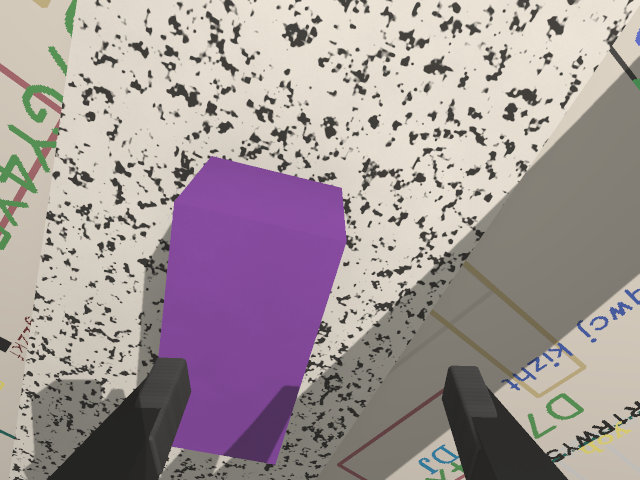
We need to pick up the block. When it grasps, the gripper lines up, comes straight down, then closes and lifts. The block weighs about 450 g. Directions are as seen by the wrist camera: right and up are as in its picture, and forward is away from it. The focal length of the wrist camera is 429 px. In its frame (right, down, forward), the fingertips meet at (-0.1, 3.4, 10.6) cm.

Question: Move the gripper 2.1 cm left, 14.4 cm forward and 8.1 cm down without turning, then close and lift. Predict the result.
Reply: The fingers miss it, and close on air.
